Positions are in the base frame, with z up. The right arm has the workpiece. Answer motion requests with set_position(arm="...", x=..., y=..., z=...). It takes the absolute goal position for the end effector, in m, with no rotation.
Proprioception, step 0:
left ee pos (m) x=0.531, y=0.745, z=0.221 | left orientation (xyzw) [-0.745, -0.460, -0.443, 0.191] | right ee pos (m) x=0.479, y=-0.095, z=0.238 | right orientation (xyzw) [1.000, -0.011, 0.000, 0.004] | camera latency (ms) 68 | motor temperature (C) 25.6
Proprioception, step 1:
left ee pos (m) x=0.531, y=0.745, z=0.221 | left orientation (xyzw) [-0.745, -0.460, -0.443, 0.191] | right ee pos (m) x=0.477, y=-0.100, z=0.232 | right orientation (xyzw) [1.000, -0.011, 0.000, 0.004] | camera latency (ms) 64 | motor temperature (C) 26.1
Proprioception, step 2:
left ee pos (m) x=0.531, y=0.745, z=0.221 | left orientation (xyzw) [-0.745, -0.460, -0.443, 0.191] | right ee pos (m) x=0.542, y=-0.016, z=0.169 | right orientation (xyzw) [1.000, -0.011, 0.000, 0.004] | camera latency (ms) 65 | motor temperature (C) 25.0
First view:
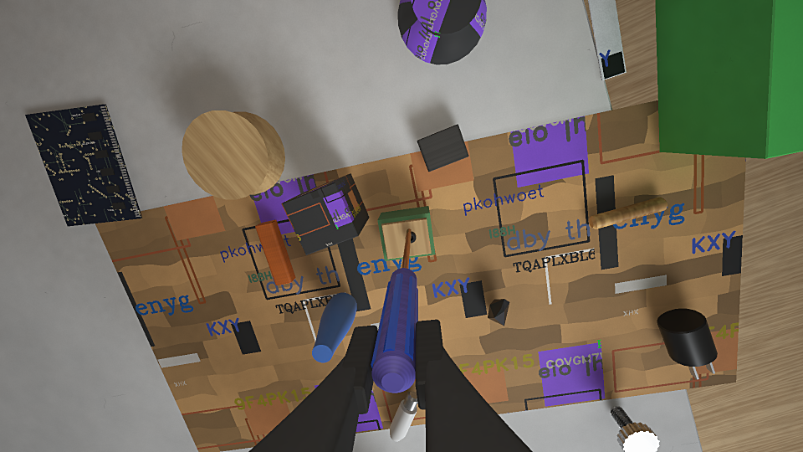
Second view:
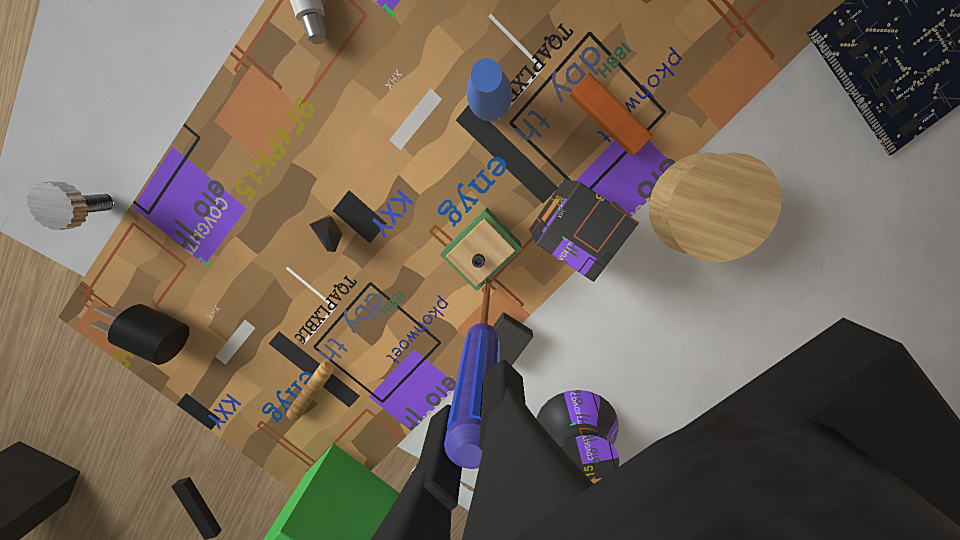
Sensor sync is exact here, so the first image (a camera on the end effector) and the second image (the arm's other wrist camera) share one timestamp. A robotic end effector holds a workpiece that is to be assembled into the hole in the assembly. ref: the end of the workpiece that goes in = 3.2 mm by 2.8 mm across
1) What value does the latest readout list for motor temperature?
25.0 C
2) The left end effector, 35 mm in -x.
set_position(arm="left", x=0.496, y=0.745, z=0.221)
